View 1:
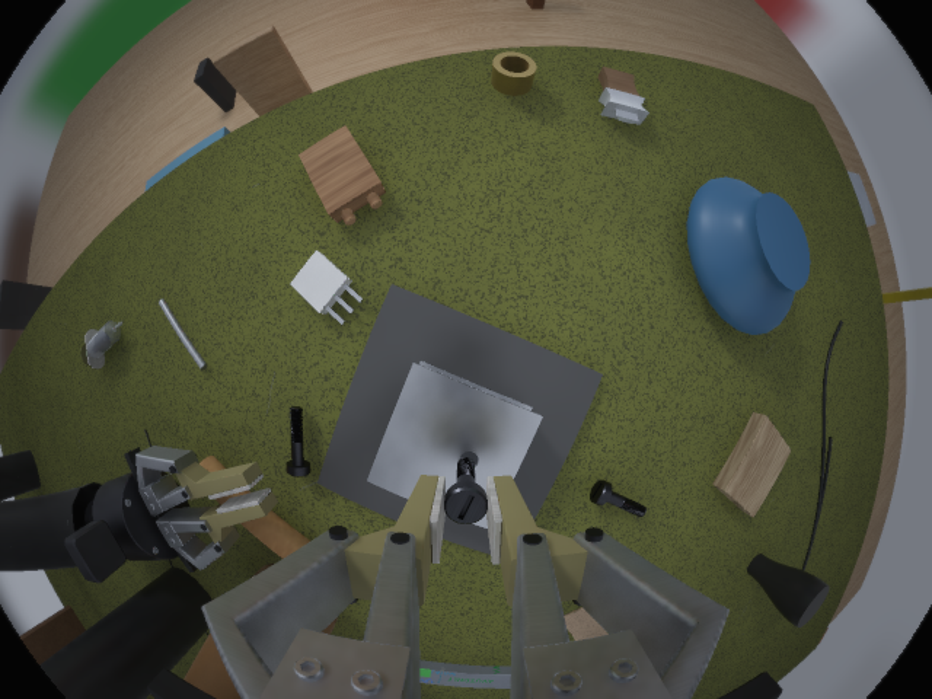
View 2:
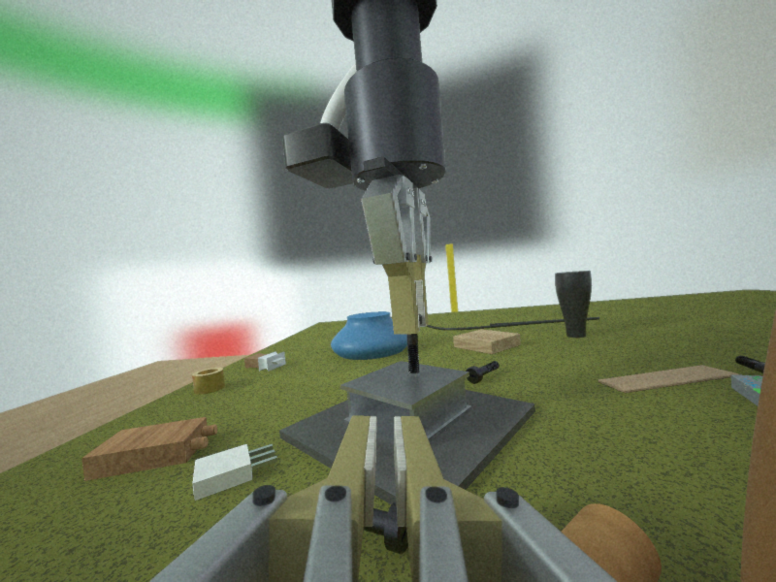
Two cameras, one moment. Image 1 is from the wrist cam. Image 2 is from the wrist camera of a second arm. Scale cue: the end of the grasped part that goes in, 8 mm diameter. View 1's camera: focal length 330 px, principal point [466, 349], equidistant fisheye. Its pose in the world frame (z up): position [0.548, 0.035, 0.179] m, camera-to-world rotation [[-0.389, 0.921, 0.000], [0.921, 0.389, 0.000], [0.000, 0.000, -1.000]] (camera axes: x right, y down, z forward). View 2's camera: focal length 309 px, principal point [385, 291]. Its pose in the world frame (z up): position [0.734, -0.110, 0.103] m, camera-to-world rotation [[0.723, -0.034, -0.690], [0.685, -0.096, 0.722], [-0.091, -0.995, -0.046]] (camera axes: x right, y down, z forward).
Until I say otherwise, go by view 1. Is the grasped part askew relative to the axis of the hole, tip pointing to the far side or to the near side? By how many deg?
2° to the near side
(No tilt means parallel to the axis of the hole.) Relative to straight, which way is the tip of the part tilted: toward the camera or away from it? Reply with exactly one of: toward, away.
toward
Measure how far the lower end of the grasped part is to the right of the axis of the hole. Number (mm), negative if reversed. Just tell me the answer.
-1.5
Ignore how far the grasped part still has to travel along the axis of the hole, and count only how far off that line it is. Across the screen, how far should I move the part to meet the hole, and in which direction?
1.5 mm to the right
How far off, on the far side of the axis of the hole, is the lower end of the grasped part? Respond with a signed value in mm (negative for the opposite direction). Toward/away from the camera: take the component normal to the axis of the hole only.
1.0
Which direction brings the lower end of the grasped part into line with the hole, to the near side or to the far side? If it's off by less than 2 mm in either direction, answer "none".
none
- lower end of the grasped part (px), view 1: [465, 464]
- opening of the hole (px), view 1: [469, 460]
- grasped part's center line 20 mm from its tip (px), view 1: [465, 482]
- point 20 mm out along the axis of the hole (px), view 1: [469, 476]
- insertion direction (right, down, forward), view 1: [0.00, 0.00, 1.00]
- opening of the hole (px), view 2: [413, 374]
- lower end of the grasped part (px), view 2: [414, 372]
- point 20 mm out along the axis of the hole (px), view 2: [411, 347]
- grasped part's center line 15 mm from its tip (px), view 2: [413, 351]
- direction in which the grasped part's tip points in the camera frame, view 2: [0.06, 1.00, 0.06]
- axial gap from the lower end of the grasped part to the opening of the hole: 2.4 mm
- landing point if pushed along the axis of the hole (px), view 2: [414, 375]
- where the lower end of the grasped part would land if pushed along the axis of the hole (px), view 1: [465, 462]
